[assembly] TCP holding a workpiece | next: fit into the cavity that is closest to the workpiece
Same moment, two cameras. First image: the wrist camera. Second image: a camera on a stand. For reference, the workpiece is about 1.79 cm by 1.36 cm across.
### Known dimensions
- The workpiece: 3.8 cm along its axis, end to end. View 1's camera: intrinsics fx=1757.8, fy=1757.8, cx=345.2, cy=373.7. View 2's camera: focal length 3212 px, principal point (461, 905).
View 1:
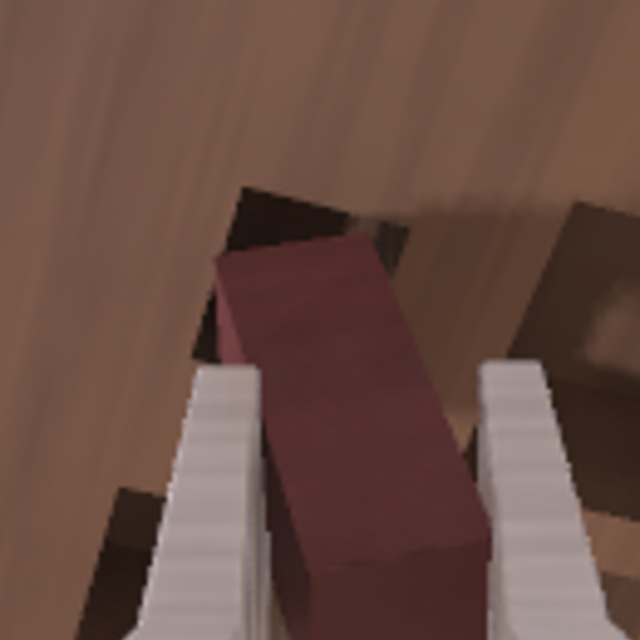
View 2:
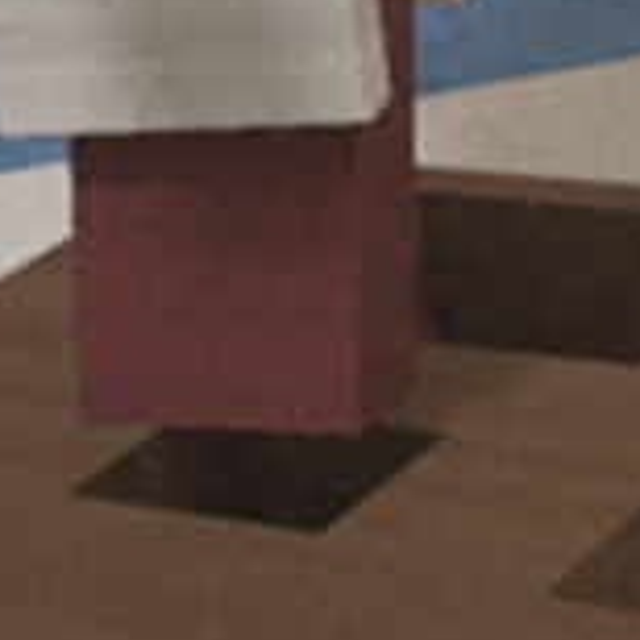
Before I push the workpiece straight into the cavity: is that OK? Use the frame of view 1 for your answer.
No. Swing the workpiece's rear end 14 deg to the left and 3 deg toward the viewer, pivoting on its tip. Turn it 18 deg clockwise, as seen from its rear end. Then guide it straight in.
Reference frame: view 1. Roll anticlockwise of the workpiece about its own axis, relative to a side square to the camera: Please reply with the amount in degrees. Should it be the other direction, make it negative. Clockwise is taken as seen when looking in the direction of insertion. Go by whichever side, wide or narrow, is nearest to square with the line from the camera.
-13
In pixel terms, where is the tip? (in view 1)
(293, 323)
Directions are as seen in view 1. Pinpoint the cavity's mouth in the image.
(297, 295)
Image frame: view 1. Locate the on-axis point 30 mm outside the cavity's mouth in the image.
(288, 516)
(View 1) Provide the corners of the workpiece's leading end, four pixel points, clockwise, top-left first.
(212, 254), (367, 230), (368, 386), (224, 410)
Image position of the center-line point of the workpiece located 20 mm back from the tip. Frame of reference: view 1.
(346, 475)
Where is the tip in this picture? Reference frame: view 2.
(251, 408)
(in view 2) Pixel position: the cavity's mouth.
(257, 464)
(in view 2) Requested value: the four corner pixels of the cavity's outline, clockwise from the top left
(63, 494), (200, 399), (450, 433), (320, 535)
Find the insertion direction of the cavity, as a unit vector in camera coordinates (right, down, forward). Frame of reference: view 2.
[0.12, 0.84, 0.52]
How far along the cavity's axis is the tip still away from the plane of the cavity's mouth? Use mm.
4 mm
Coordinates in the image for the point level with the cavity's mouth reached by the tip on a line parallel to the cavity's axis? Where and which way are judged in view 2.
(260, 465)
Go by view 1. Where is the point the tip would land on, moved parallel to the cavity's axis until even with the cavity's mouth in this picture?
(294, 298)
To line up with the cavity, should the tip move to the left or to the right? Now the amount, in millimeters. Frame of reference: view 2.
0 mm
